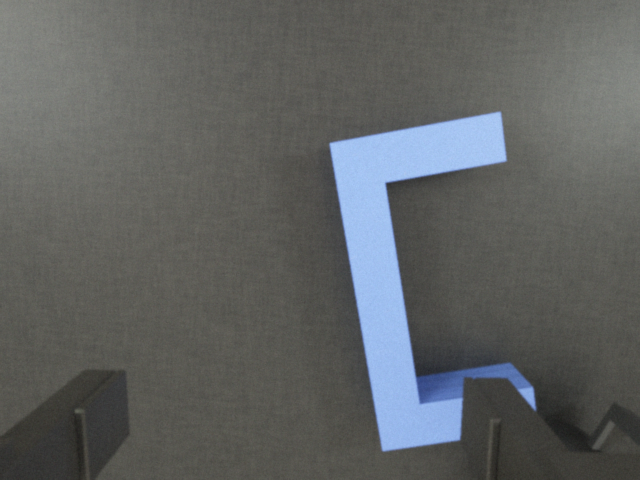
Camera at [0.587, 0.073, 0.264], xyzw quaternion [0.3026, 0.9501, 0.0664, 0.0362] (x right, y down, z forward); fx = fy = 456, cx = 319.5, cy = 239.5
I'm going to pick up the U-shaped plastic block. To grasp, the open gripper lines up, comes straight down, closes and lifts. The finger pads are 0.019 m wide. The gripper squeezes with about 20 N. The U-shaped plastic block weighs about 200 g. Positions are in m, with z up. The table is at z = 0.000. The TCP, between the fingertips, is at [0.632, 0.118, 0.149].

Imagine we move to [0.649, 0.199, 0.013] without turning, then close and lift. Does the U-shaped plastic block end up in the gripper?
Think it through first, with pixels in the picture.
Open fingertips: [295, 408] and [448, 412]
Their height above the table: 0.013 m
Way in: a finger hits the U-shaped plastic block at [457, 440].
Answer: No

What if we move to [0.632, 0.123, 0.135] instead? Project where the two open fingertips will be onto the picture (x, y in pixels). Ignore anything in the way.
[159, 391] and [457, 398]

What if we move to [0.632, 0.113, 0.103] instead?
[176, 330] and [419, 334]
